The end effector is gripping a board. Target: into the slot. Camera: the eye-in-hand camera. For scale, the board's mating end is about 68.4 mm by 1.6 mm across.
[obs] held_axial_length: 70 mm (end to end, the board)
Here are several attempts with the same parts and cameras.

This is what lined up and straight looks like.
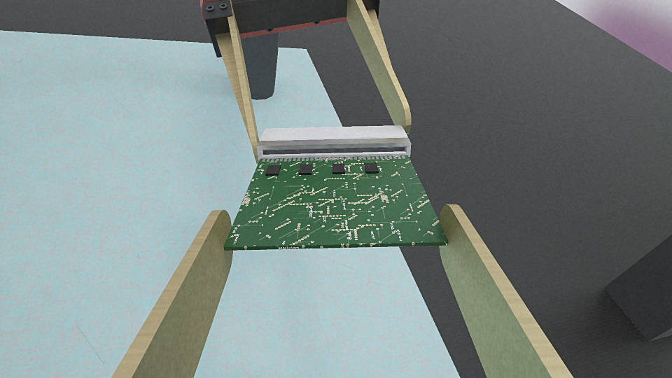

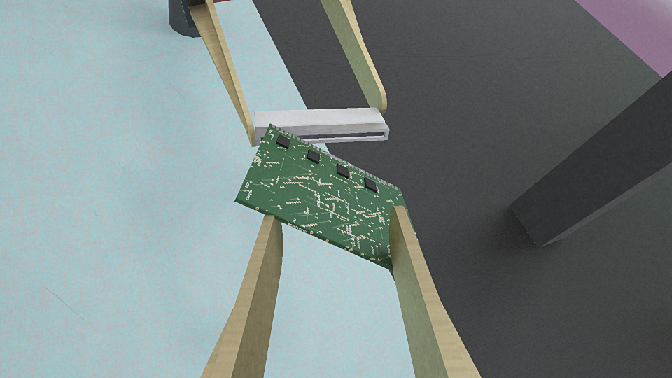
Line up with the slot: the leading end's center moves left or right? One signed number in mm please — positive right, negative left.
-3
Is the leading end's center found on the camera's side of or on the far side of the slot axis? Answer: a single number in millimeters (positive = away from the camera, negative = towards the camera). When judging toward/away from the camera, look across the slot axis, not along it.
-10
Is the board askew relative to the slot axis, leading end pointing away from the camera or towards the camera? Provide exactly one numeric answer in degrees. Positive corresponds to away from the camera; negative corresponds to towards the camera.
13
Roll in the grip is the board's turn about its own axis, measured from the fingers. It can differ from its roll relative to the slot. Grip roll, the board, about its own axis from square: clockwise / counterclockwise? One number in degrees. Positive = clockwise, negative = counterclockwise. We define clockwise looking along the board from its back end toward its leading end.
30
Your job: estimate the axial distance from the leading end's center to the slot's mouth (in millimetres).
37 mm

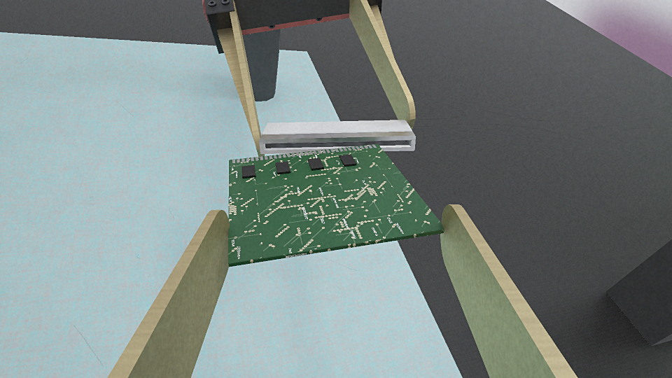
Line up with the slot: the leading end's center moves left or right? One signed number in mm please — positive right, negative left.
14
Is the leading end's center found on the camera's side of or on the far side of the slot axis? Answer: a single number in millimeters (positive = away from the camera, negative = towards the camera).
1
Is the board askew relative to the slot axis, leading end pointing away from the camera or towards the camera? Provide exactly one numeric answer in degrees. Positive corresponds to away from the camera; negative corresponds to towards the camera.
-3
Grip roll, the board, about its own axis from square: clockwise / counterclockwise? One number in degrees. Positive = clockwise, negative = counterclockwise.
0
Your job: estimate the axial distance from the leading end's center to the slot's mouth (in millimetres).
9 mm

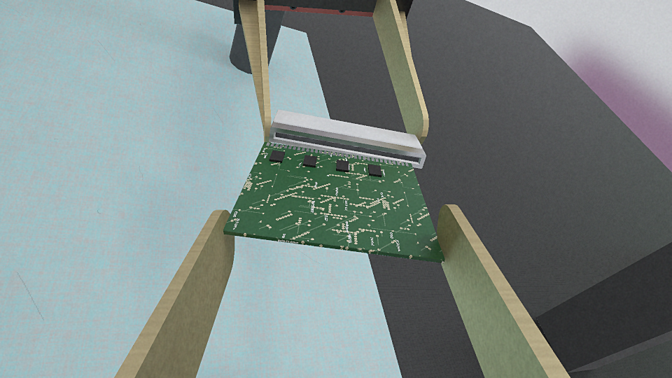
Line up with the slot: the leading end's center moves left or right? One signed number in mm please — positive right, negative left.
5
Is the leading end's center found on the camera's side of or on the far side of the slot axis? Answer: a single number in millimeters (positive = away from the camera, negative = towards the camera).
1
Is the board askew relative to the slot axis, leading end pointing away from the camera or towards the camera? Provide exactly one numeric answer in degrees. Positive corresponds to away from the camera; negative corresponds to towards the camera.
-1
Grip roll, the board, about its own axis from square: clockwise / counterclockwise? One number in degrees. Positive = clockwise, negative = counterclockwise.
10
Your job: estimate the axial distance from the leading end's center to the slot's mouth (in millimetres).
4 mm

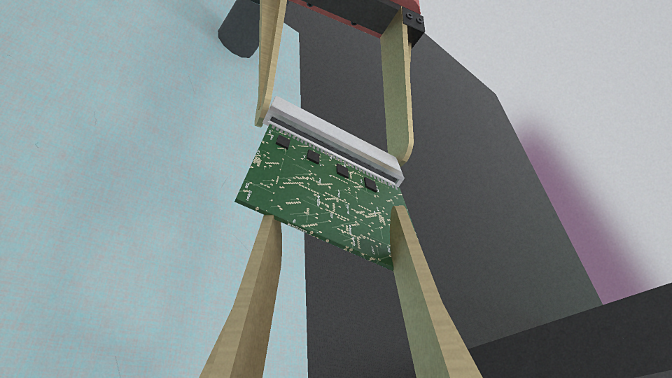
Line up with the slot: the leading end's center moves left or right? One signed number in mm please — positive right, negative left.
0
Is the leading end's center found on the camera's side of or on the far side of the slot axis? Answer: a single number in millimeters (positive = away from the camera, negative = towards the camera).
0
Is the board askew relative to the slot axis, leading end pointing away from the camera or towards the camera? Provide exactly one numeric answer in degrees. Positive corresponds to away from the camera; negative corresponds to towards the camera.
0
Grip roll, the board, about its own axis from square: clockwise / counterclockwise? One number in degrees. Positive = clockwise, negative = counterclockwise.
29
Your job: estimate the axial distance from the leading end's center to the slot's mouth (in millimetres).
9 mm

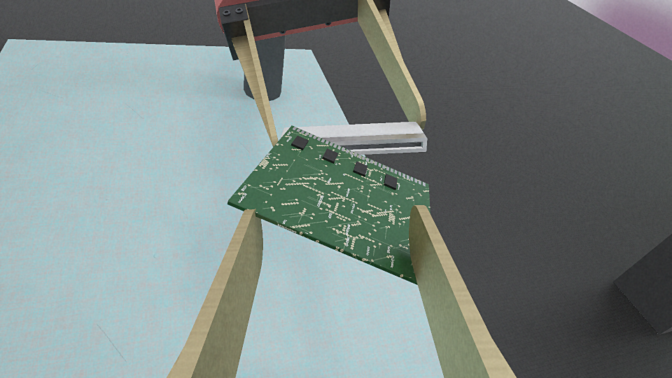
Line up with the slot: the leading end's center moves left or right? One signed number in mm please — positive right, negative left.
-3
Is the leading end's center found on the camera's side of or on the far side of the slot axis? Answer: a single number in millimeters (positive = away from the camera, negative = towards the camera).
-2
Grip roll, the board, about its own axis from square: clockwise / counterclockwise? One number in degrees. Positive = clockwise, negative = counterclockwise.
22
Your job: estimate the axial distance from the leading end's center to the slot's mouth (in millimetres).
17 mm

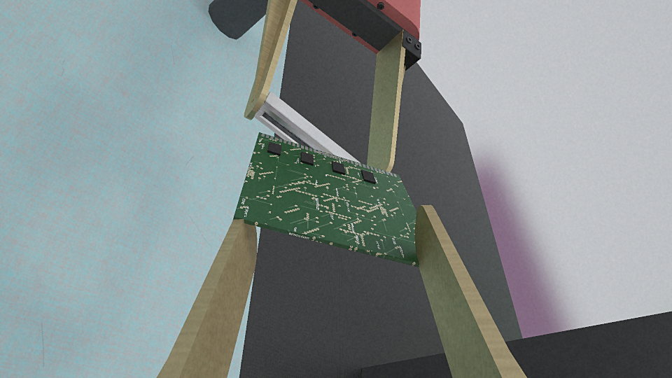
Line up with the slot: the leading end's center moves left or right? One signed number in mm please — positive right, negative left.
-5
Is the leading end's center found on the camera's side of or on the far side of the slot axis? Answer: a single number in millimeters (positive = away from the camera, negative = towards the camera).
-6
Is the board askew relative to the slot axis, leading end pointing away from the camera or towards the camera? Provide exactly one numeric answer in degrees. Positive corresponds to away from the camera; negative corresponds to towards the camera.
-1
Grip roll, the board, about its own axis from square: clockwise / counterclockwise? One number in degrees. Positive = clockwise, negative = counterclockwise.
21
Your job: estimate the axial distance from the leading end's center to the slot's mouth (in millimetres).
10 mm
